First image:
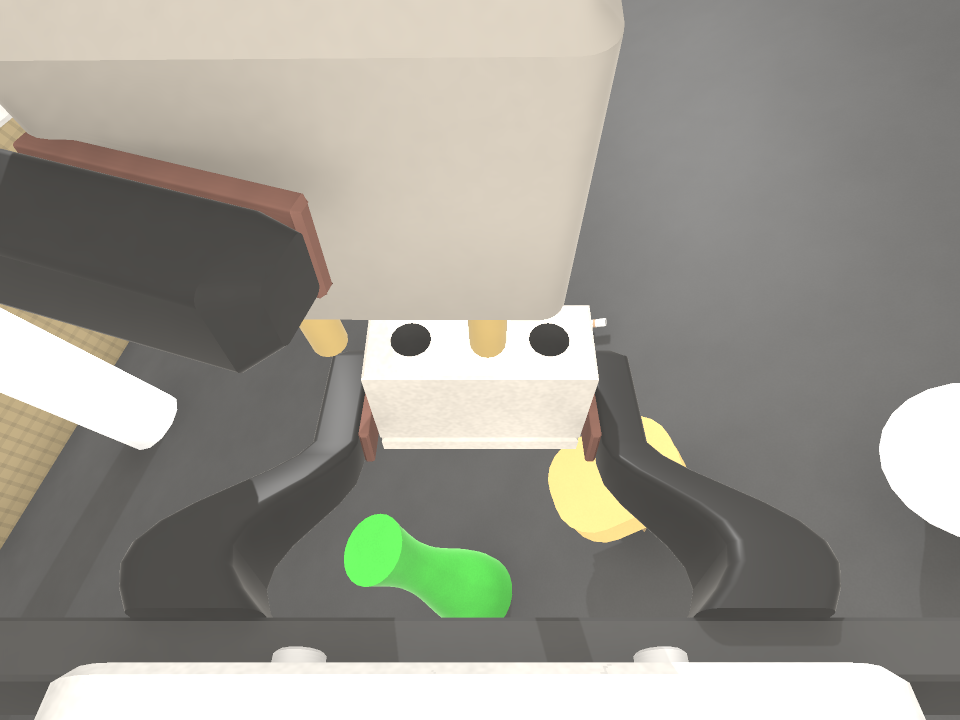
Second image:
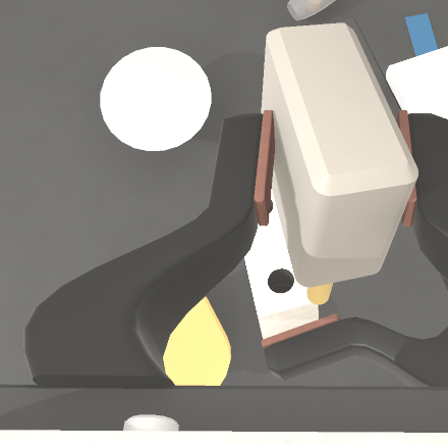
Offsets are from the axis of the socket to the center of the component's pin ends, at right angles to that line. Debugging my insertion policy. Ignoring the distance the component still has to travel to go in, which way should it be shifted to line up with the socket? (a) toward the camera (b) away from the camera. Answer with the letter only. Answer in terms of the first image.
b

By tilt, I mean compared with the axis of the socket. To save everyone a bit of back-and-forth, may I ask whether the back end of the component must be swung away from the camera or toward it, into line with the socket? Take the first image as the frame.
Away

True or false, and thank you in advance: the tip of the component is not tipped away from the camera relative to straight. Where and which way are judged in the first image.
False

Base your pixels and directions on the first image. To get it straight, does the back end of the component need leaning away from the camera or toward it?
Away from the camera

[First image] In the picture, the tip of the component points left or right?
right

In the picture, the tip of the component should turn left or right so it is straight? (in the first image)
left

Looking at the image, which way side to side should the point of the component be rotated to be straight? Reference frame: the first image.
Left

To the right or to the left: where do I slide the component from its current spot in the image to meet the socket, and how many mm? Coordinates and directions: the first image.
To the right, 9.1 mm

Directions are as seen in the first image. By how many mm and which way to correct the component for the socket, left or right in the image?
9.1 mm right

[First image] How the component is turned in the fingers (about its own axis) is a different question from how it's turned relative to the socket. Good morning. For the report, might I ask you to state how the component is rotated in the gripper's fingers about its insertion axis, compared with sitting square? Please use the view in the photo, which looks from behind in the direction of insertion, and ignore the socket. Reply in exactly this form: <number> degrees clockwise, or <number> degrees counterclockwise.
16 degrees counterclockwise
